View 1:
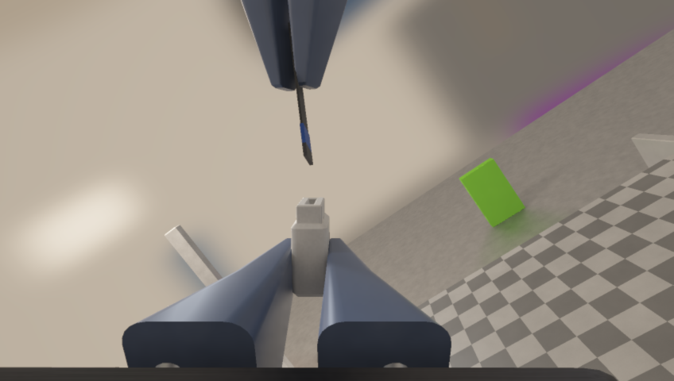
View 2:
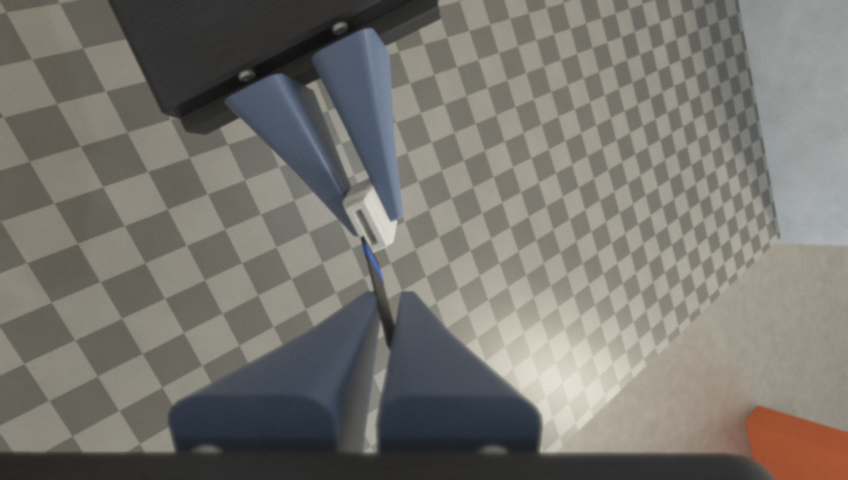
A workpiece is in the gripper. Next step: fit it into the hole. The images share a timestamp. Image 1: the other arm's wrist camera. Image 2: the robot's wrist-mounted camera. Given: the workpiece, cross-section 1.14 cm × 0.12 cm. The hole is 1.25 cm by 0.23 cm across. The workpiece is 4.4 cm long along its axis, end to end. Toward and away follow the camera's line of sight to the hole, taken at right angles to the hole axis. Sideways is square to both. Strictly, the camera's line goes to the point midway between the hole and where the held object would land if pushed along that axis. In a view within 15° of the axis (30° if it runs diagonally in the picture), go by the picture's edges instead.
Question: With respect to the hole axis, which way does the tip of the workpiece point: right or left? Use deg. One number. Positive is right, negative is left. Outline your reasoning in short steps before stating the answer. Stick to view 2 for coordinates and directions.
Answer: Tip at (369,250)
30 mm back along its center line: (387,318)
If it were straight, that would be at (355,298)
The difference has a component of 37.6 px right
At about 4.18 px/mm, that's 37.6 / 4.18 = 9.0 mm
Its tail end leans asin(9.0 / 30) = 17° that way, so its tip points left
Answer: -17
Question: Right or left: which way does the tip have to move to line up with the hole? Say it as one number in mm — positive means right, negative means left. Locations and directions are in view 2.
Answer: -3.3
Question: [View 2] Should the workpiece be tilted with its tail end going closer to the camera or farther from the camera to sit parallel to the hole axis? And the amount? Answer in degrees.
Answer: closer, 7°
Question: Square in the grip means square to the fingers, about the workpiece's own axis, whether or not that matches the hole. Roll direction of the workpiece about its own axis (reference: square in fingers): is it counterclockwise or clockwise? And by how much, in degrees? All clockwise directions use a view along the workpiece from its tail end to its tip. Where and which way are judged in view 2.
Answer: counterclockwise, 19°
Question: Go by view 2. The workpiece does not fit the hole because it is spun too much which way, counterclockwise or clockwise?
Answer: clockwise
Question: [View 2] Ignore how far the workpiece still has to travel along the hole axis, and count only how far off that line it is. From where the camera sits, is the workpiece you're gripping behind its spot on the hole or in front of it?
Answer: Behind
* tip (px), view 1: (308,160)
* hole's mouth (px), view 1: (311,201)
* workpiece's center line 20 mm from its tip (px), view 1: (301,99)
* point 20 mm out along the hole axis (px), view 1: (310,133)
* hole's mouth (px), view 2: (366,227)
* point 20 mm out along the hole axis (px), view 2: (357,251)
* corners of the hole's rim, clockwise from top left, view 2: (353,211), (360,209), (378,243), (371,245)
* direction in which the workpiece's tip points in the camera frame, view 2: [-0.23, -0.53, 0.81]
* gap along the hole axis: 11.9 mm
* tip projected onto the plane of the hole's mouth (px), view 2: (374,236)
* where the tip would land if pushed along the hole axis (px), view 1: (309,199)
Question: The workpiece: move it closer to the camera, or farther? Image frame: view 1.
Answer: Closer
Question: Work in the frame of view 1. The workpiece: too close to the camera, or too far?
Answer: Too far
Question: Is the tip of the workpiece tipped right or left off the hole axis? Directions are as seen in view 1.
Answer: right
